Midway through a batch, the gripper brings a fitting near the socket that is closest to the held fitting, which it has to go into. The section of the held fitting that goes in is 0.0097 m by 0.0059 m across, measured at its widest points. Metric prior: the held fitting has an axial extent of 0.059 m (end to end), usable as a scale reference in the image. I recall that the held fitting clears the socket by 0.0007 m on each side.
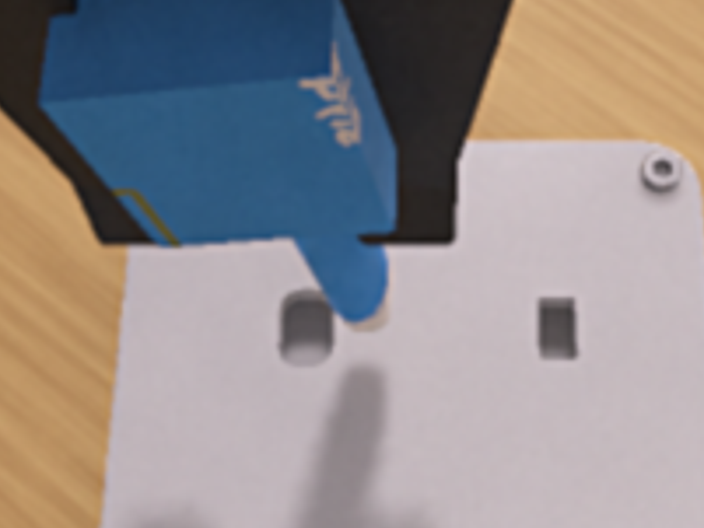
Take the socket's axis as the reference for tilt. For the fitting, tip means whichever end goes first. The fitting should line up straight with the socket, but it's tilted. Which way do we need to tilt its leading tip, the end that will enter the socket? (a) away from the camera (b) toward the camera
a

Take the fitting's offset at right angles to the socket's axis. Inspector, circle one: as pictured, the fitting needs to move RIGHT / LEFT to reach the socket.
Left

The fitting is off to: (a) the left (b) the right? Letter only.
b

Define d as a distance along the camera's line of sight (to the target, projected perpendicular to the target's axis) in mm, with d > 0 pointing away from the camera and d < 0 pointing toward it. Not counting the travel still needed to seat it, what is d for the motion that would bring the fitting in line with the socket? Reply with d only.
2

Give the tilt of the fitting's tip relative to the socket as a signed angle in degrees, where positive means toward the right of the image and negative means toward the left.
+9°

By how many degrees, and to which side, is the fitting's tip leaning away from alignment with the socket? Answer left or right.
9 degrees, right

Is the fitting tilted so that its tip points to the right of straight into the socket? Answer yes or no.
yes
